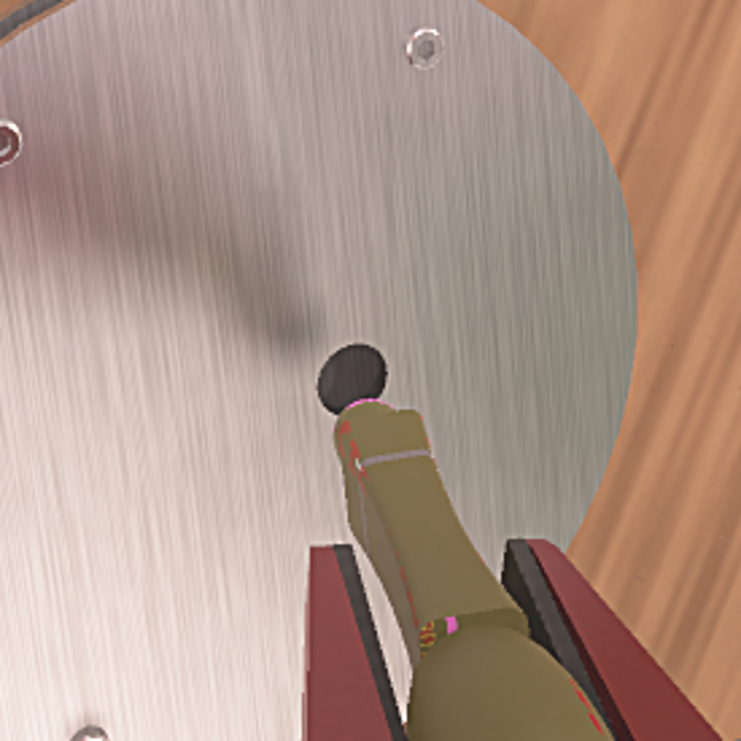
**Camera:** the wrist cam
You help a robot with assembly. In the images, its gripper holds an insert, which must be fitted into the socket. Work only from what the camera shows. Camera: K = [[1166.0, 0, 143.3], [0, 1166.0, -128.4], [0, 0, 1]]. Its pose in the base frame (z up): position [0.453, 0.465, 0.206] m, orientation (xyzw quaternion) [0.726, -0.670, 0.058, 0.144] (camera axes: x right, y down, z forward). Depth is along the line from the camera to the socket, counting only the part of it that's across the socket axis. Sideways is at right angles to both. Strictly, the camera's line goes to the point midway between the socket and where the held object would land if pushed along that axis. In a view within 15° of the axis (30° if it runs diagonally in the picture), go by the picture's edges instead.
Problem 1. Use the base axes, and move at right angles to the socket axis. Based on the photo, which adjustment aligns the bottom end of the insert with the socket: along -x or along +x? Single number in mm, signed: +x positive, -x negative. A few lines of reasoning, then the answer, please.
Move right ≈ 2.3 mm, along [0.67, -0.74, 0.00]
Move farther from the camera ≈ 2.2 mm, along [-0.74, -0.67, 0.00]
x: 2.3 × 0.67 + 2.2 × -0.74 = -0.1 mm
=> -0.1
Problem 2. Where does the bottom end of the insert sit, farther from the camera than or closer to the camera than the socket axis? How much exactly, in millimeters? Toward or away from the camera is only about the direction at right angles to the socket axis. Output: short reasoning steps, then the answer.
Tip at (367, 432), socket at (352, 380)
Gap along the axis ≈ 10.1 mm
Pushed straight in, it lands at (327, 380)
Its miss has a component of 16.1 px closer to the camera
Scale that way ≈ 7.23 px/mm
Offset = 16.1 / 7.23 = 2.2 mm
=> closer, 2.2 mm
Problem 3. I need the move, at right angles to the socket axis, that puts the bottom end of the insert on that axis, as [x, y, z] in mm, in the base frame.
[-0.1, -3.2, 0.0]
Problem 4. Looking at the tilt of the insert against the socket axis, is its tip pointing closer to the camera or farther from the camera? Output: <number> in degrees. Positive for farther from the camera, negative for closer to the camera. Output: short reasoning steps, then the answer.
If it were straight, the insert would be seen about 42° from end-on
It's seen about 35° from end-on
Its tail end leans 42 - 35 = 7° closer to the camera, so its tip points farther from the camera
=> 7
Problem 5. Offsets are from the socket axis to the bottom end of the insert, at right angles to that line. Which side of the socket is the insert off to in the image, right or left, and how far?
Left, 2.3 mm
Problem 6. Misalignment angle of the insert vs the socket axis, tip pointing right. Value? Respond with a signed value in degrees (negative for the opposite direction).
9
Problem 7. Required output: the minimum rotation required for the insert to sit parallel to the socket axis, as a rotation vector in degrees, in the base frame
[12, 0, 0]
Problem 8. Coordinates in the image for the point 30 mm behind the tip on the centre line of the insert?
(462, 650)
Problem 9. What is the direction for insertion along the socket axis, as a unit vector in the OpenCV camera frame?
[-0.28, -0.13, 0.95]
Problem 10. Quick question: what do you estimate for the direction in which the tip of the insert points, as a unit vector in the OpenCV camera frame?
[-0.07, -0.12, 0.99]
